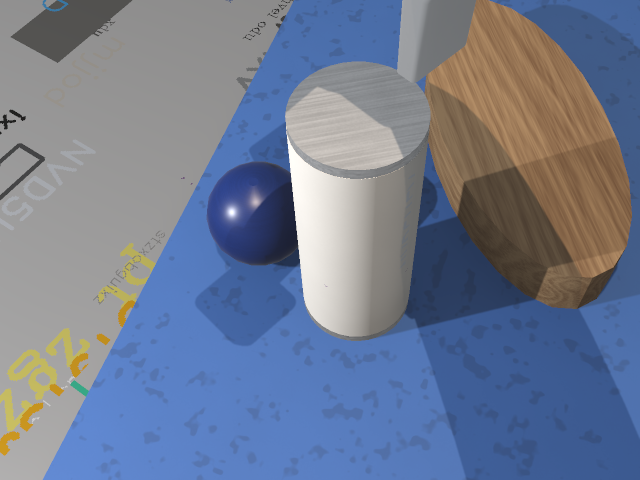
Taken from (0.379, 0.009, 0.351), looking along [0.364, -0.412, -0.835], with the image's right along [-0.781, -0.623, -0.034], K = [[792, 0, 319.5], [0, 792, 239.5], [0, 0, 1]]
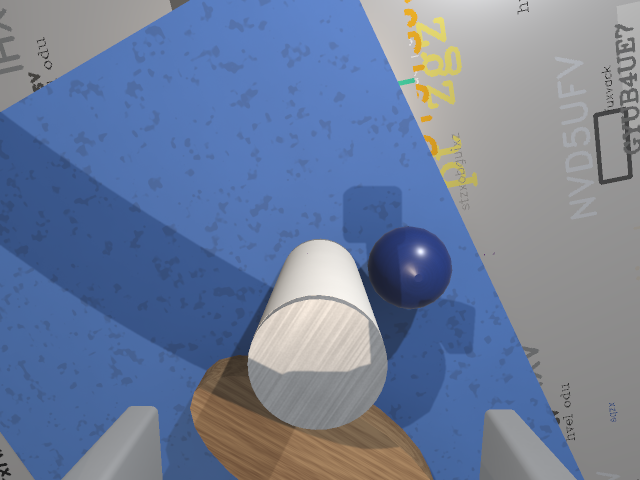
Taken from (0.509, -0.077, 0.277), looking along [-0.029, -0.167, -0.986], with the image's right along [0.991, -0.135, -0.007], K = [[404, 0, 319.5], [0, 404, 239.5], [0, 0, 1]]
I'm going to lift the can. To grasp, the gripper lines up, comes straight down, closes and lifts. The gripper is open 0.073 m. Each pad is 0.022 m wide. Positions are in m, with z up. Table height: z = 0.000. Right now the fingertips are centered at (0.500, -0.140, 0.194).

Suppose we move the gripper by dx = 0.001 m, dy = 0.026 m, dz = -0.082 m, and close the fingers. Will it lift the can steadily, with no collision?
No

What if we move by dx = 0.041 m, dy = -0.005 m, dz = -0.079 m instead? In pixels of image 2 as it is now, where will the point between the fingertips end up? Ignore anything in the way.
(421, 322)

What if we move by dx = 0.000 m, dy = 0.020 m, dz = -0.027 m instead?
(311, 324)

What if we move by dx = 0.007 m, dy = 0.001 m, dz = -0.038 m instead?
(342, 364)
